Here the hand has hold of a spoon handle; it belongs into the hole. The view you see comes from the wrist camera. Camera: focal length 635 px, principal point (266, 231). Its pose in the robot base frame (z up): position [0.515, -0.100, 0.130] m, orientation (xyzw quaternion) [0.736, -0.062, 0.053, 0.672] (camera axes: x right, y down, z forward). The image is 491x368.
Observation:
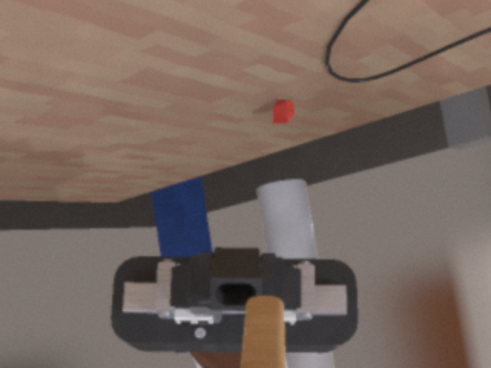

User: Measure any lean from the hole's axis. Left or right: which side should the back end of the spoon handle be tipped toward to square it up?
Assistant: Right
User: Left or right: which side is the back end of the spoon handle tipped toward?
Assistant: Left
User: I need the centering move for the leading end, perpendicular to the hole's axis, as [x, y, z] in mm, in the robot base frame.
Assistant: [-10.7, 0.5, -1.2]
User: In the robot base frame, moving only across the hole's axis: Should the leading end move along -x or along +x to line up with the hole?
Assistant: -x
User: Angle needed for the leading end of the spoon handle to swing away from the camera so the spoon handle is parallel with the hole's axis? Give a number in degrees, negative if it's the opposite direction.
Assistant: 3
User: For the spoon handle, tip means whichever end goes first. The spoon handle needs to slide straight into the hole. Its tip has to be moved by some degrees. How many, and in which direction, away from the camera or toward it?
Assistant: 3 degrees, away from the camera.
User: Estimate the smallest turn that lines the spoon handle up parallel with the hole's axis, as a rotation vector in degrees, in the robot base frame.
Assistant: [-2, 1, -3]
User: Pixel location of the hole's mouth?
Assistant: (236, 294)
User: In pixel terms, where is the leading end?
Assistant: (265, 301)
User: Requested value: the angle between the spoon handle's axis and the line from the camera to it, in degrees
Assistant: 26 deg
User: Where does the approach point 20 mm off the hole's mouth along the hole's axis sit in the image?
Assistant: (236, 315)
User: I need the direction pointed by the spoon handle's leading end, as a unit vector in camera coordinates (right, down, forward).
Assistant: [0.01, -0.33, 0.94]
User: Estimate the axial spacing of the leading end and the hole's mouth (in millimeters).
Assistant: 8 mm
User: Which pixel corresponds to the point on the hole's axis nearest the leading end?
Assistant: (236, 302)
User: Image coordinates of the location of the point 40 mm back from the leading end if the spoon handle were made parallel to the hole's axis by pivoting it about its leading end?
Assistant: (270, 350)
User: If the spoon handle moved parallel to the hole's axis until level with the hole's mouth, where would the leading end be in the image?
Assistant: (264, 293)
